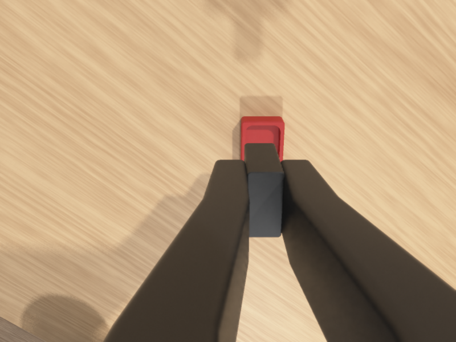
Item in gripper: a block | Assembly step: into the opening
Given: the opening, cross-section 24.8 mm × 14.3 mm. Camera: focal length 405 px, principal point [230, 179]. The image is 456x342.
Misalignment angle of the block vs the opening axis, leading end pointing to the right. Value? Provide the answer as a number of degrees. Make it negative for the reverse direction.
0

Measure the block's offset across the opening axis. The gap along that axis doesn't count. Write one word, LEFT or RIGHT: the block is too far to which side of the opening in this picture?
LEFT

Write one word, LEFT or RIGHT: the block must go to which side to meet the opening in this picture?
RIGHT

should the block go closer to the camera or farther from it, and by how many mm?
farther from the camera, 4.9 mm

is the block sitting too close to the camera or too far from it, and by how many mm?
too close to the camera, 4.9 mm

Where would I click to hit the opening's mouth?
[262, 154]

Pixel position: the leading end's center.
[258, 171]

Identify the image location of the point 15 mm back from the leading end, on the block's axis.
[262, 189]

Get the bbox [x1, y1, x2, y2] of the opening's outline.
[244, 125, 280, 181]

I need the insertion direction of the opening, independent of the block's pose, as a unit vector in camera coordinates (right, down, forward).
[0.00, -0.39, 0.92]

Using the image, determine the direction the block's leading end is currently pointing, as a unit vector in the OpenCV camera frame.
[0.00, -0.39, 0.92]

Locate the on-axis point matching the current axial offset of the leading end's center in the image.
[268, 183]

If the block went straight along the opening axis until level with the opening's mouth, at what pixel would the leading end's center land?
[254, 144]
